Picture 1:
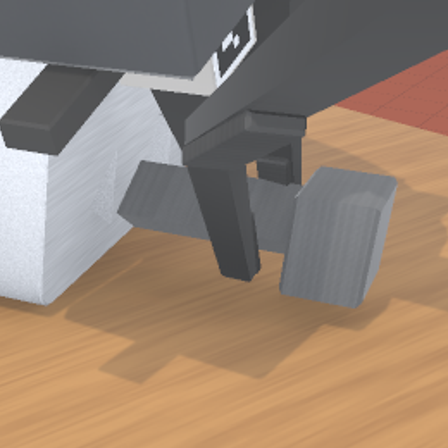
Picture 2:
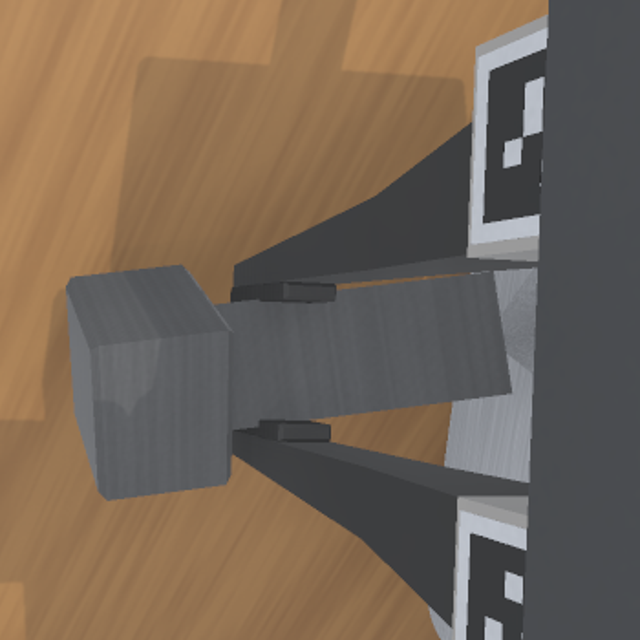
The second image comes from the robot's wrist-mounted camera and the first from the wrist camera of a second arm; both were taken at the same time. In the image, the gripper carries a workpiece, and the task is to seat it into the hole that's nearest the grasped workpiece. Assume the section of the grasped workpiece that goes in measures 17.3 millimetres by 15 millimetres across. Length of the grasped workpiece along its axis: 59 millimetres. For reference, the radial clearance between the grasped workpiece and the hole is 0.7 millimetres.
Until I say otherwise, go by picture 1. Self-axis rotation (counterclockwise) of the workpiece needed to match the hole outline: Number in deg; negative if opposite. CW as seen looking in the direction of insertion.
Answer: 0

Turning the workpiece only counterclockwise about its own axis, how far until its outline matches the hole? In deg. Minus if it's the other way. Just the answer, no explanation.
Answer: 0

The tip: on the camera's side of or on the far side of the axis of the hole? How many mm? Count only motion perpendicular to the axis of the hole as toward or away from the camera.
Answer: Far side, 0.1 mm
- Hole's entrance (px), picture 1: x=106, y=194
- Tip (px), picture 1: x=130, y=200
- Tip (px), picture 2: x=483, y=335
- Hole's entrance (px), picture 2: x=527, y=331
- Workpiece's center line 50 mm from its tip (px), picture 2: x=145, y=377
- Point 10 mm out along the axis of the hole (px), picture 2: x=462, y=339
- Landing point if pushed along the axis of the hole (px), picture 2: x=526, y=330
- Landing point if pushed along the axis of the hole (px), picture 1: x=106, y=195
